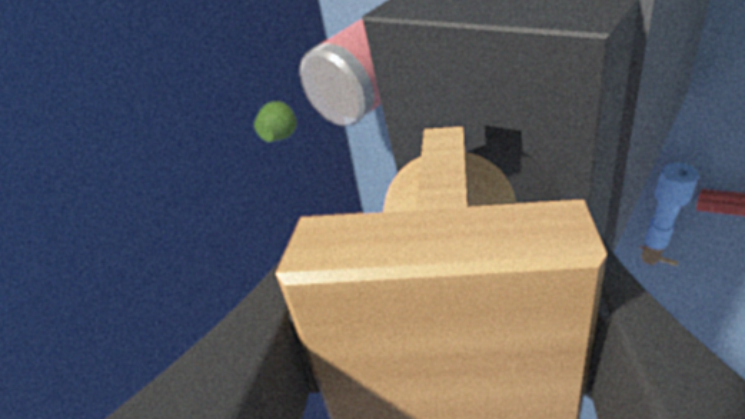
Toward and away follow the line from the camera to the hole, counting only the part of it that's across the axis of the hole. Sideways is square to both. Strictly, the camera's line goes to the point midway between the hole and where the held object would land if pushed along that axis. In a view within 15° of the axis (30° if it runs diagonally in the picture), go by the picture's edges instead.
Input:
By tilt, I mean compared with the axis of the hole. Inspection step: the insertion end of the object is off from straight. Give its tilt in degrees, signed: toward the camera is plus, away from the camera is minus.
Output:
-24°
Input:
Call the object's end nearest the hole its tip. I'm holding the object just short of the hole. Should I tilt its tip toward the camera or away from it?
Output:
Toward the camera.
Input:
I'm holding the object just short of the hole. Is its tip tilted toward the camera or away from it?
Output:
Away from the camera.
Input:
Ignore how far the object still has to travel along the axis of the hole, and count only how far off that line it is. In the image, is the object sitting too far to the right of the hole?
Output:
No
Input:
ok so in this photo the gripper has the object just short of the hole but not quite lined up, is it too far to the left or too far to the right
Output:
too far to the left
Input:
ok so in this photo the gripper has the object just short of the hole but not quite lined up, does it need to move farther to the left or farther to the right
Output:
farther to the right
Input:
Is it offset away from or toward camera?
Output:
Toward
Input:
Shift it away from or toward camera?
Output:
Away
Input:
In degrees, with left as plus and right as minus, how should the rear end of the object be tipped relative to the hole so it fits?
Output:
+20°
